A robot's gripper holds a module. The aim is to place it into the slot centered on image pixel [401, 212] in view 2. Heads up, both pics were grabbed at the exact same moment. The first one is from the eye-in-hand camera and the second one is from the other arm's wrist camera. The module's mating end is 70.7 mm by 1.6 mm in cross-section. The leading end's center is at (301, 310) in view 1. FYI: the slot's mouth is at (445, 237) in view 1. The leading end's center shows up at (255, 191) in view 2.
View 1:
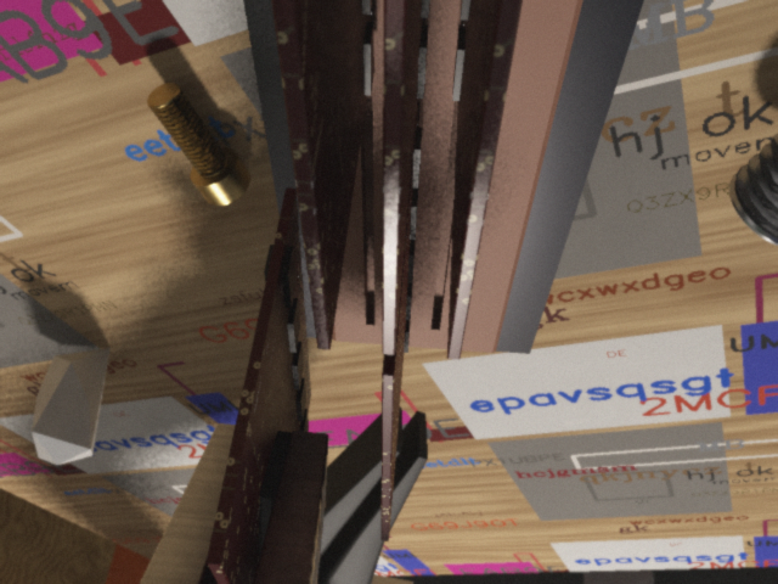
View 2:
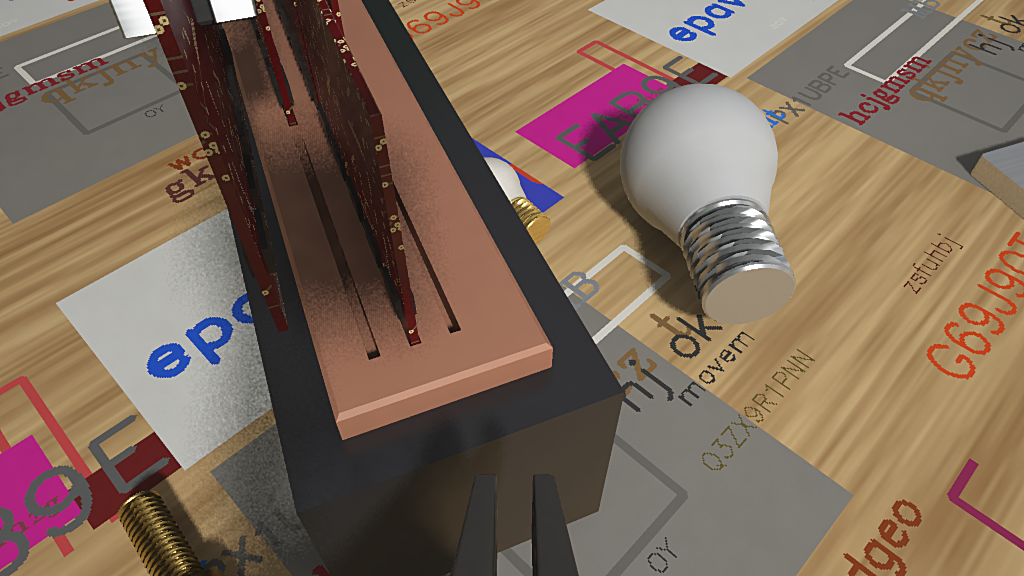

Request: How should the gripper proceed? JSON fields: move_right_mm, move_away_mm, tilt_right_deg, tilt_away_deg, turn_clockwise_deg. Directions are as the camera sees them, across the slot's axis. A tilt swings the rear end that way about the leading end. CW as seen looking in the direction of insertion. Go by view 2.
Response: {"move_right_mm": 27.1, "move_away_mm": 5.1, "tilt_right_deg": 0, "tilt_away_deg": 0, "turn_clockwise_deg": -2}
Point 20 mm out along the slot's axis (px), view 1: (441, 319)
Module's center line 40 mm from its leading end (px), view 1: (265, 511)
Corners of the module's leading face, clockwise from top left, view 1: (286, 192), (296, 193), (311, 390), (304, 389)
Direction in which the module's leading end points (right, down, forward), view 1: [0.08, -0.82, 0.57]
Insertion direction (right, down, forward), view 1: [0.08, -0.82, 0.57]
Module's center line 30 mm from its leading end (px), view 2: (204, 48)
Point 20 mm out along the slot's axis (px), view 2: (389, 139)
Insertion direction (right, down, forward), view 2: [0.00, 0.65, 0.76]
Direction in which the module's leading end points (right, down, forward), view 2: [0.00, 0.65, 0.76]
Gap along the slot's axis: 18 mm
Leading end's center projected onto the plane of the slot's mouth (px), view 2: (279, 256)
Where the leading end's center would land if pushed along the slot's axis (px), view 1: (313, 237)
